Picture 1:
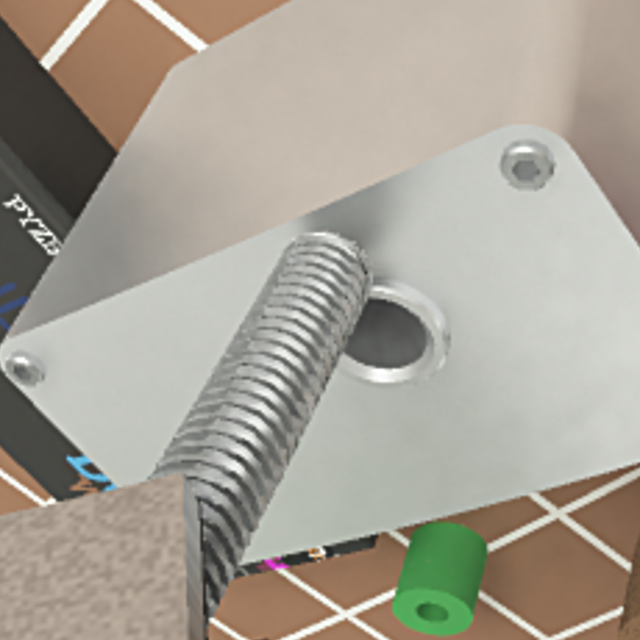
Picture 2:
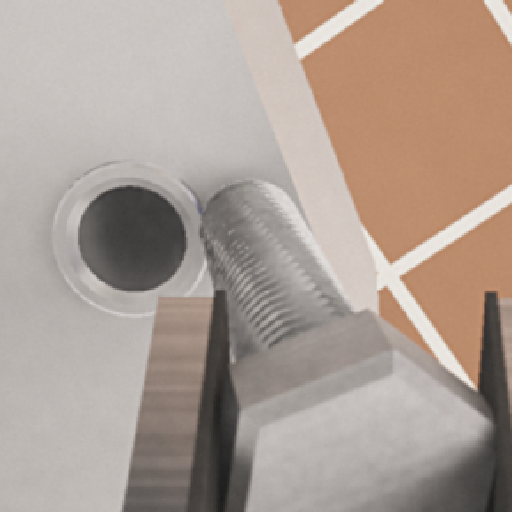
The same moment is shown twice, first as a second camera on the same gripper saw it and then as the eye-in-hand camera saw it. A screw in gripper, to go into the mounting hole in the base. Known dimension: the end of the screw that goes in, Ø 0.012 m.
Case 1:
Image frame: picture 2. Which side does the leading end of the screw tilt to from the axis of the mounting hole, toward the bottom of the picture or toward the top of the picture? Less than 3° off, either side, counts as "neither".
neither
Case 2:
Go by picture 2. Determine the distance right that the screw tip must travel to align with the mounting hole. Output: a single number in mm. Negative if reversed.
-14
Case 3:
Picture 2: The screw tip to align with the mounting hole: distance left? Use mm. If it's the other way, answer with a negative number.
14
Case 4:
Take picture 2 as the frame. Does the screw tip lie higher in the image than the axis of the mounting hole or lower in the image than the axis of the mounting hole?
higher
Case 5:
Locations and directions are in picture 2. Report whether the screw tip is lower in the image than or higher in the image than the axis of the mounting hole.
higher
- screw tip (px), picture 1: x=328, y=270
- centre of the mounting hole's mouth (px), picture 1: x=376, y=340
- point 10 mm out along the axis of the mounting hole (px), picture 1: x=359, y=395
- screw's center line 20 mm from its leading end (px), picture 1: x=279, y=361
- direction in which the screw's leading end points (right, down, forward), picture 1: [0.38, -0.39, 0.84]
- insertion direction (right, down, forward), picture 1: [0.34, -0.54, 0.77]
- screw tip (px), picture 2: x=248, y=227
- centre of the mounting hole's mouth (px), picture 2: x=130, y=241
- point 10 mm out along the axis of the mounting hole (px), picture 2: x=118, y=262
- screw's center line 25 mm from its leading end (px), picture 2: x=273, y=284
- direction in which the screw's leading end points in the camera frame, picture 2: [-0.17, -0.36, 0.92]
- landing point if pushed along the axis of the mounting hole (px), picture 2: x=250, y=223
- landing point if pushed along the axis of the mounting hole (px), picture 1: x=332, y=259
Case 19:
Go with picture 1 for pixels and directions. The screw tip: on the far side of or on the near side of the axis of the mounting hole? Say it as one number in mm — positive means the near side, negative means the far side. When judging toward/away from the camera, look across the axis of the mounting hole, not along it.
11
